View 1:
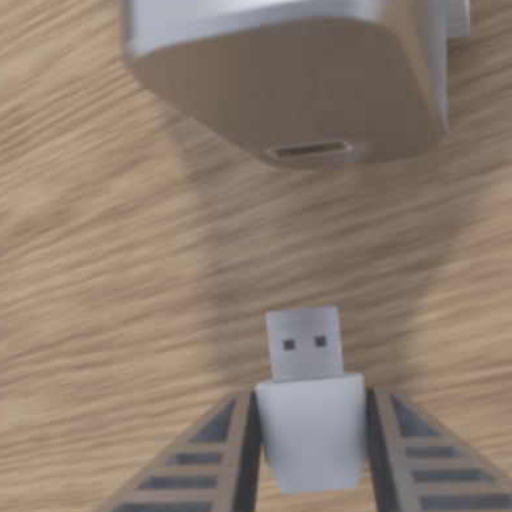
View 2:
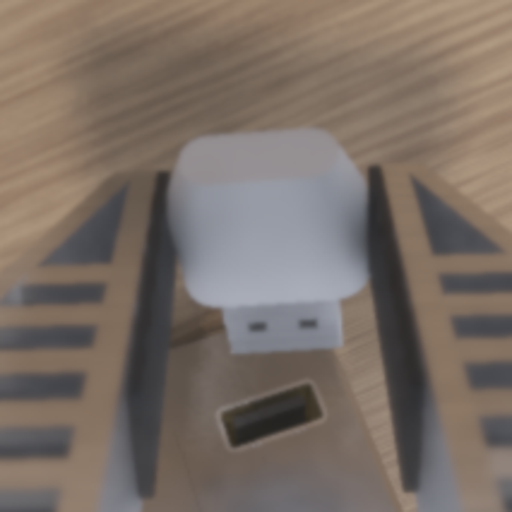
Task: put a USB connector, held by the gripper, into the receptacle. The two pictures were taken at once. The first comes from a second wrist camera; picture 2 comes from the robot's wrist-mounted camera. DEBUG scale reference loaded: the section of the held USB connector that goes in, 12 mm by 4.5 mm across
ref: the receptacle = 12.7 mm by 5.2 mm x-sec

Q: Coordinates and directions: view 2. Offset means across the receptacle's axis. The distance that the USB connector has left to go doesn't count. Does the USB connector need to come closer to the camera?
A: No.
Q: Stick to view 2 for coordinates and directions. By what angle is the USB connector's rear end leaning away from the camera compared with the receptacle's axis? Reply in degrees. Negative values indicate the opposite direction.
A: 3
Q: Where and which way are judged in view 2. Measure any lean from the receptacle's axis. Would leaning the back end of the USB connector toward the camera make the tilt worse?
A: No
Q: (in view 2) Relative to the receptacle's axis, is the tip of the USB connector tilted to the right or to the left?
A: right
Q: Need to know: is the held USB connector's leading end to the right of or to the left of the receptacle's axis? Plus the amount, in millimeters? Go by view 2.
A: 2 mm right
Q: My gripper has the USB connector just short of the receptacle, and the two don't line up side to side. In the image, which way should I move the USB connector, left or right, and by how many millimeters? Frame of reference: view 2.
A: Left, 2 mm
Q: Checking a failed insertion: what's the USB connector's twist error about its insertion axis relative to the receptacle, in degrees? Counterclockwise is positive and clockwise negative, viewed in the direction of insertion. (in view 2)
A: -18°
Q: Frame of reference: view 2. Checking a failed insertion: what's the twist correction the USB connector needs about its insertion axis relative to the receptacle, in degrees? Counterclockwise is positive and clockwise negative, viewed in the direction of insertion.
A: 18°
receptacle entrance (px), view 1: (308, 149)
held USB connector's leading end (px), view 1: (301, 308)
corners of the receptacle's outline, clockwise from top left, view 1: (268, 150), (341, 140), (348, 149), (279, 157)
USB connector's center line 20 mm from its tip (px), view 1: (313, 423)
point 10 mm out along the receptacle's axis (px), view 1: (310, 209)
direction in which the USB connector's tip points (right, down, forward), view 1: [-0.10, -0.99, -0.13]
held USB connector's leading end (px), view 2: (286, 333)
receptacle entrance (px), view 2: (271, 415)
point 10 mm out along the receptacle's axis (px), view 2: (270, 383)
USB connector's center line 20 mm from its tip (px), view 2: (270, 229)
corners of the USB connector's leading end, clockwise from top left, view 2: (232, 318), (340, 311), (343, 348), (232, 354)
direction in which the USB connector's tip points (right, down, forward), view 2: [0.10, 0.64, 0.76]
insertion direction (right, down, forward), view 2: [0.03, 0.60, 0.80]
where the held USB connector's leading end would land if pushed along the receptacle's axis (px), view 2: (287, 426)
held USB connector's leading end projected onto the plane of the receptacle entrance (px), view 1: (296, 147)
